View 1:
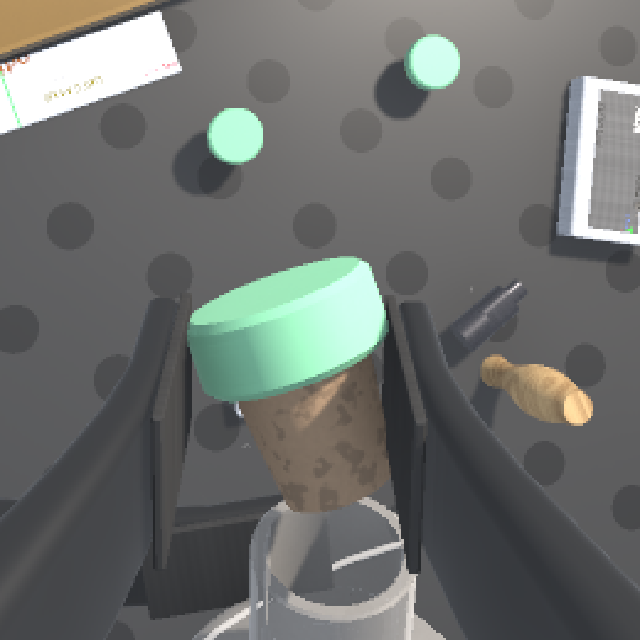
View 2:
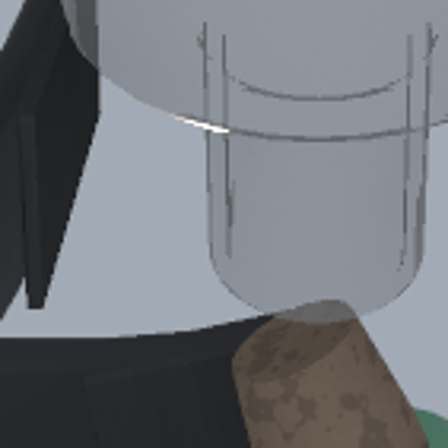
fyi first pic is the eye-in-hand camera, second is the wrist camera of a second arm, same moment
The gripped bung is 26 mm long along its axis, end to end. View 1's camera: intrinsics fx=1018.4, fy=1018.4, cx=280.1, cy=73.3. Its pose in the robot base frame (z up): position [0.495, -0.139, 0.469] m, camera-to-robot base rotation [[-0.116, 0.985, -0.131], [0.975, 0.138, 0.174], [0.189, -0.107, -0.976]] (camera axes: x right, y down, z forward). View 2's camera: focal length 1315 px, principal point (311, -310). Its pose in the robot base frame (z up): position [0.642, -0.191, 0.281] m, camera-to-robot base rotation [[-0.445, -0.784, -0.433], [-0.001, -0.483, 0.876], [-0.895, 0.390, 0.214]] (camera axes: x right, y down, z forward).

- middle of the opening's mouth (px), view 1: (333, 548)
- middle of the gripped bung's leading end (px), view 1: (340, 484)
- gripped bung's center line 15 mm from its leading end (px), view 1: (301, 370)
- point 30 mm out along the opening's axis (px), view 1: (343, 356)
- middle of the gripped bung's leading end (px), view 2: (293, 339)
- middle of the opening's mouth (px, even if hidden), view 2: (316, 242)
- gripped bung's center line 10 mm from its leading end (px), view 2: (329, 426)
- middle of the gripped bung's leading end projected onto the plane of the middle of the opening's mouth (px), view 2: (292, 243)
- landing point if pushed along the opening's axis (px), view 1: (335, 562)

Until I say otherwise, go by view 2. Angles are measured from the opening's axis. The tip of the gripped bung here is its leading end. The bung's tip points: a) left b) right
a

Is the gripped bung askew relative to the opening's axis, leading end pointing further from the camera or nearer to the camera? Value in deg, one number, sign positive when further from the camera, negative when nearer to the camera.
19

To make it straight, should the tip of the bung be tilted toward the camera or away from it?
The tip should be tilted 19° toward the camera.

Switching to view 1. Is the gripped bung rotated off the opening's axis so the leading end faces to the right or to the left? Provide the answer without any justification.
right

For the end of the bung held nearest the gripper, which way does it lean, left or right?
left
